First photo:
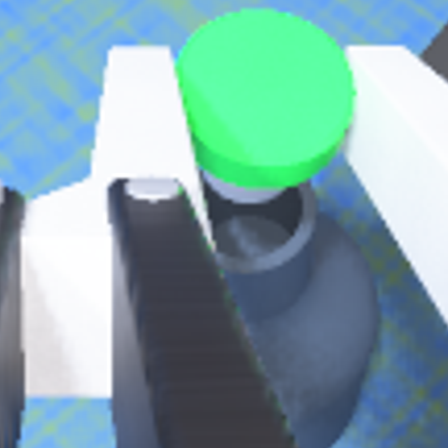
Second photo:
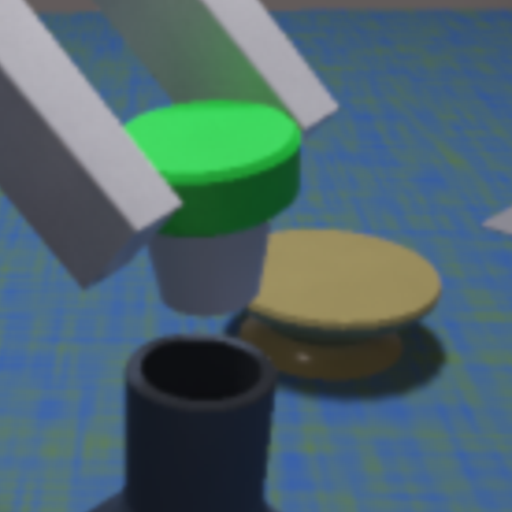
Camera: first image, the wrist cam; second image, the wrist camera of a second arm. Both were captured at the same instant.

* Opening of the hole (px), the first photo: (246, 207)
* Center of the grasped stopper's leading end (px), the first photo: (247, 161)
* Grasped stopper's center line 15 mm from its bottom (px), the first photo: (259, 111)
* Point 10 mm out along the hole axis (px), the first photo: (245, 178)
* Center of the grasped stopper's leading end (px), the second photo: (209, 289)
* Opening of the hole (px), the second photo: (200, 368)
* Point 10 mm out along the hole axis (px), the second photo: (204, 309)
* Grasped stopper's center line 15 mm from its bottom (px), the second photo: (204, 192)
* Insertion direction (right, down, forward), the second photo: [0.02, 0.84, 0.55]
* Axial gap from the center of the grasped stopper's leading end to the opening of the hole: 13.7 mm
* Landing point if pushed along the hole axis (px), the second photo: (204, 371)
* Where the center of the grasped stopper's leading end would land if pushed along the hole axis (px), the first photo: (248, 201)
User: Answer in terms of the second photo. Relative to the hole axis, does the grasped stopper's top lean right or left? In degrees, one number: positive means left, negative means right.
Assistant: 5
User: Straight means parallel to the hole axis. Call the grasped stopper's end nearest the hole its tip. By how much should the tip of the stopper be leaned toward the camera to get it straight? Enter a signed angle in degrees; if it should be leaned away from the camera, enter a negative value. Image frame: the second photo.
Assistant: 5°
